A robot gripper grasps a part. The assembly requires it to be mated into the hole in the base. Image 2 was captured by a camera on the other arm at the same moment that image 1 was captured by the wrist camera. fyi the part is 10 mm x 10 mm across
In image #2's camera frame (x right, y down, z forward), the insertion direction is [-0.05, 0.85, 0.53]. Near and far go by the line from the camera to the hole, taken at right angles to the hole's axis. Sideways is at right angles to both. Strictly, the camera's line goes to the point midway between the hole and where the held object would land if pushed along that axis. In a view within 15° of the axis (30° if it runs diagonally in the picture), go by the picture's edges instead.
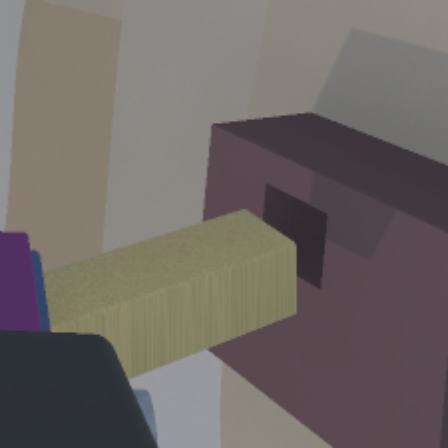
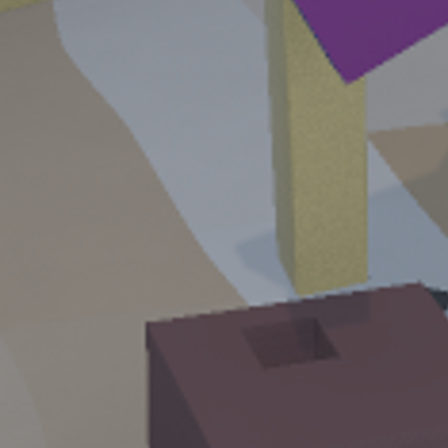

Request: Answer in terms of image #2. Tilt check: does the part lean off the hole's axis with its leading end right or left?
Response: Right

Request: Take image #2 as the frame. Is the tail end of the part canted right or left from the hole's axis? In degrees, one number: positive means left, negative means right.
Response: 3.0

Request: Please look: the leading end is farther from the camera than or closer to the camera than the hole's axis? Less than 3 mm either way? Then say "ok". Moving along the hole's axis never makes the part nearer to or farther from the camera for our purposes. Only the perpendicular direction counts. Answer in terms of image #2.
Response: ok

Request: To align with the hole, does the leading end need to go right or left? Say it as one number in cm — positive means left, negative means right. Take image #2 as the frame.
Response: 0.42

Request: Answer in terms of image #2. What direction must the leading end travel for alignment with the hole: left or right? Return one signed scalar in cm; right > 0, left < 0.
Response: -0.42

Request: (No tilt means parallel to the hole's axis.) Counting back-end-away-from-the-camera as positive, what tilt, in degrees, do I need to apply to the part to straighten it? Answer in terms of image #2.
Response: 10.1 degrees

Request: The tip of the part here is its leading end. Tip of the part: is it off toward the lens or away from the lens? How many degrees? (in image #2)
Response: Away from the lens, 10.1°
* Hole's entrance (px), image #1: [292, 234]
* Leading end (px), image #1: [268, 259]
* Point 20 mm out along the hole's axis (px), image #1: [197, 257]
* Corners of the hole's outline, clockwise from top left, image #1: [266, 182], [327, 213], [320, 290], [259, 253]
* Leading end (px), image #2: [322, 266]
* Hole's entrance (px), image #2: [289, 342]
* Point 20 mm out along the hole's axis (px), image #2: [292, 211]
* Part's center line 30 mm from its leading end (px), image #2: [316, 79]
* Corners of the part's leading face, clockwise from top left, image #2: [275, 251], [346, 236], [370, 281], [297, 297]
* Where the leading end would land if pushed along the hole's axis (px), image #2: [320, 336]
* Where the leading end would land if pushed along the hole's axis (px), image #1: [318, 246]

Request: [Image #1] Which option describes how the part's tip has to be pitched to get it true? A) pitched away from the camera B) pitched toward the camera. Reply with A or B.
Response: A

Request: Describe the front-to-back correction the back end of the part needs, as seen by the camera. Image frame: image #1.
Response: Leaning toward the camera

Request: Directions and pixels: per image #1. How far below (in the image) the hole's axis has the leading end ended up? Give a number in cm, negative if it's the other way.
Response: 0.23

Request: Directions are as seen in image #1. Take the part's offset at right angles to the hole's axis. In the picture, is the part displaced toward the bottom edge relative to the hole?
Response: Yes
